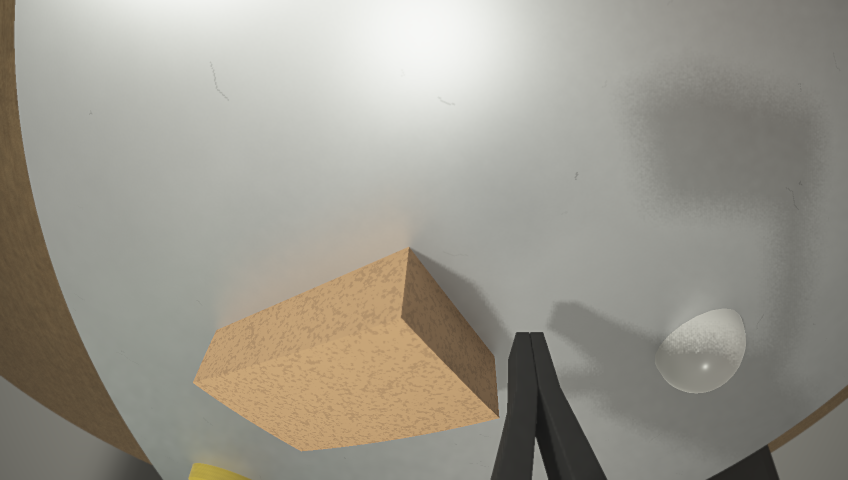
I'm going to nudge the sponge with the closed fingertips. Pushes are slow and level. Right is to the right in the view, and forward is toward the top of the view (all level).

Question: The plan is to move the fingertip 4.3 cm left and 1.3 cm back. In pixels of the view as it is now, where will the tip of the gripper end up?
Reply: [388, 366]

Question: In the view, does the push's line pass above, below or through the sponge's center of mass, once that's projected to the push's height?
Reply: Above it

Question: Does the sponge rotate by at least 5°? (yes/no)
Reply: yes
